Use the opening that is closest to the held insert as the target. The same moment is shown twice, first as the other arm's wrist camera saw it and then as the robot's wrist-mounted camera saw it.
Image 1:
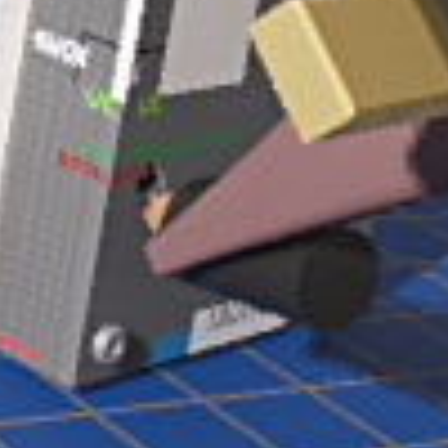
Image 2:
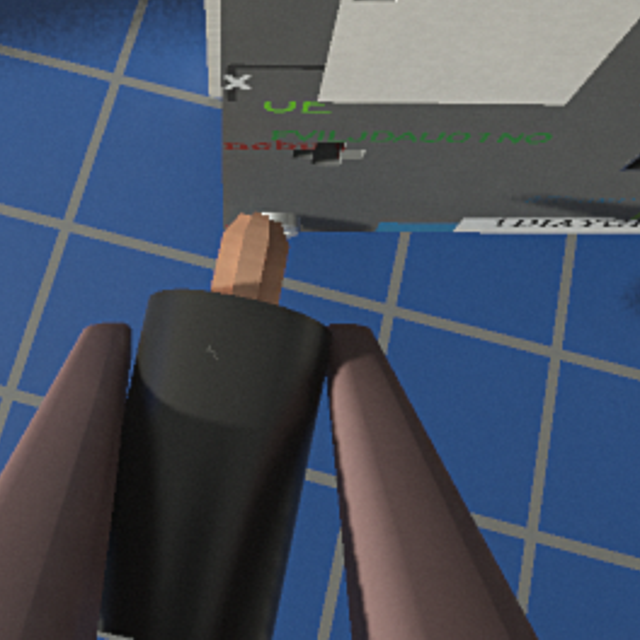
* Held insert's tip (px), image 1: (156, 211)
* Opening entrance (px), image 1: (150, 184)
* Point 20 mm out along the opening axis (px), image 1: (277, 237)
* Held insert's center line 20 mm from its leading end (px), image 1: (268, 254)
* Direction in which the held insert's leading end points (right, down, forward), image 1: [-0.52, -0.15, 0.84]
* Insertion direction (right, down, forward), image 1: [-0.66, -0.26, 0.70]
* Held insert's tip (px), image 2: (260, 220)
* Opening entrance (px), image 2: (328, 154)
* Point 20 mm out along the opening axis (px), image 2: (335, 401)
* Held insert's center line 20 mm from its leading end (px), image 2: (208, 471)
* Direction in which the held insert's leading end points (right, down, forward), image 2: [0.19, -0.85, 0.49]
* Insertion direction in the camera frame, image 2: [0.00, -0.92, 0.39]
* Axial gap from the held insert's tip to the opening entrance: 6 mm
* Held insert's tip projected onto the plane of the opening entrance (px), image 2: (260, 157)
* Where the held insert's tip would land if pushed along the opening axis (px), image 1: (122, 197)

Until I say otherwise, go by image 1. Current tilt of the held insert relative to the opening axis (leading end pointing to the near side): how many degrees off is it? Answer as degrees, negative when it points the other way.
-13

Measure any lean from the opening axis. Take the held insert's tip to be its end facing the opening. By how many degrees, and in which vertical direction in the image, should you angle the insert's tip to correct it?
2° up

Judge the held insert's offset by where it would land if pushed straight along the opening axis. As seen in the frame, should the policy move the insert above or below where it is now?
Above

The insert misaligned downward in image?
Yes

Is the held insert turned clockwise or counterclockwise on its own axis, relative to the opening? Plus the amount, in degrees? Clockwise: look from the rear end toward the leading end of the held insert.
0°

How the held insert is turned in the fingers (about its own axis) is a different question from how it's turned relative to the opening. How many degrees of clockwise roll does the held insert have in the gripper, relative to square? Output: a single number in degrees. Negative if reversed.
1

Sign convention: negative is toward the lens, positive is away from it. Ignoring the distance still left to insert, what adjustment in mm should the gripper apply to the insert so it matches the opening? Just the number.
5
